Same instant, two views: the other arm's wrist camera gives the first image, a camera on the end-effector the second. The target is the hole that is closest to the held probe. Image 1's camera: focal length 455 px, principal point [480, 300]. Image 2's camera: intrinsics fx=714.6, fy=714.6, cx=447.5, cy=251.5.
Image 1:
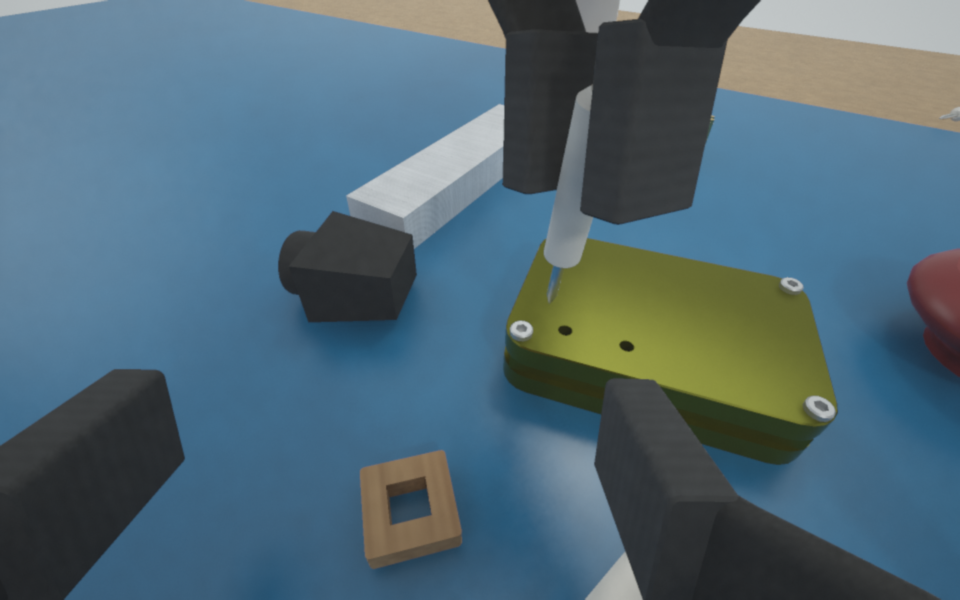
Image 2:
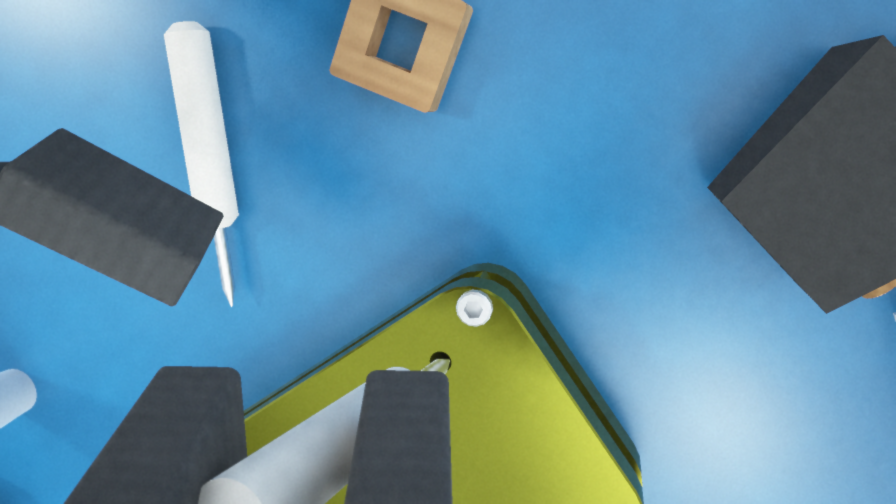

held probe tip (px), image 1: [549, 303]
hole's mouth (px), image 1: [565, 330]
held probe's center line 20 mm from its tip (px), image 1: [562, 254]
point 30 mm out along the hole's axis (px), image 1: [582, 247]
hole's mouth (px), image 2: [440, 362]
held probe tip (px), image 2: [448, 360]
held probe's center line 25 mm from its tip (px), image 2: [385, 407]
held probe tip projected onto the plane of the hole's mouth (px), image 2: [460, 341]
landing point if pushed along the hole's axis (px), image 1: [545, 328]
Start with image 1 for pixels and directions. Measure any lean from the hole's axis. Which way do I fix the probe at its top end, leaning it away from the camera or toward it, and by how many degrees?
Away from the camera, 8.6°
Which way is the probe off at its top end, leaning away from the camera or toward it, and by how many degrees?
Toward the camera, 8.6°
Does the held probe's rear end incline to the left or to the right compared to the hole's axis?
right
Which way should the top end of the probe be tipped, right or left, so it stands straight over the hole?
It should be tipped left.
